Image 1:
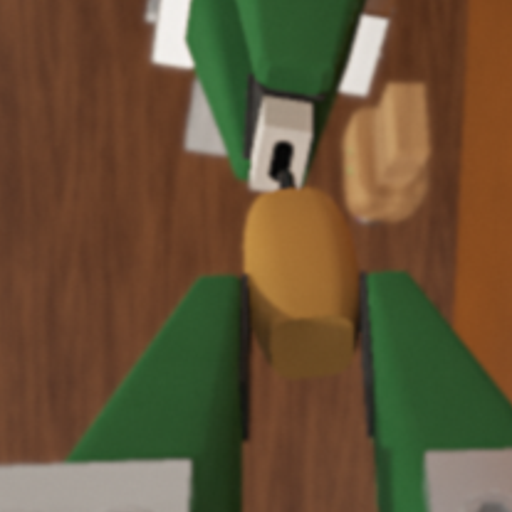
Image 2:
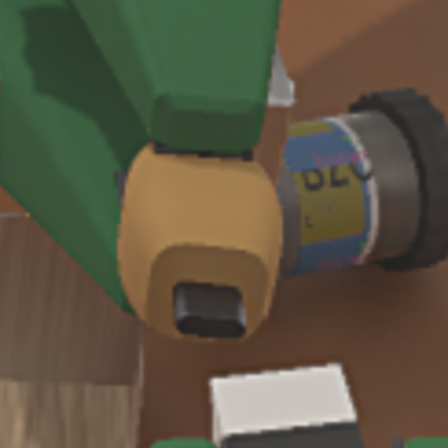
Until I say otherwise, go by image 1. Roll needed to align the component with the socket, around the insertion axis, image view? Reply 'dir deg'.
cw 11
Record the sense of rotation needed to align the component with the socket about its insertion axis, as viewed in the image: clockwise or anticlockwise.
clockwise
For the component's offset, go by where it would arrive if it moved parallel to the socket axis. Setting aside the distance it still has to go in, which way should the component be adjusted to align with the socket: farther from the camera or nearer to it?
Farther
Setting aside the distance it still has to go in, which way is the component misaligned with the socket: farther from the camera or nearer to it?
Nearer
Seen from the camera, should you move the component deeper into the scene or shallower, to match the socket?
Deeper
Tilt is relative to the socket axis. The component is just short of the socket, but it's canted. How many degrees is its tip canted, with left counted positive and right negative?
+6°
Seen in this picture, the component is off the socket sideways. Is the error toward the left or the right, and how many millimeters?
Toward the right, 0.6 mm
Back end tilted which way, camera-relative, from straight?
Away from the camera.
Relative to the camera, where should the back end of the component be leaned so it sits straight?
Toward the camera
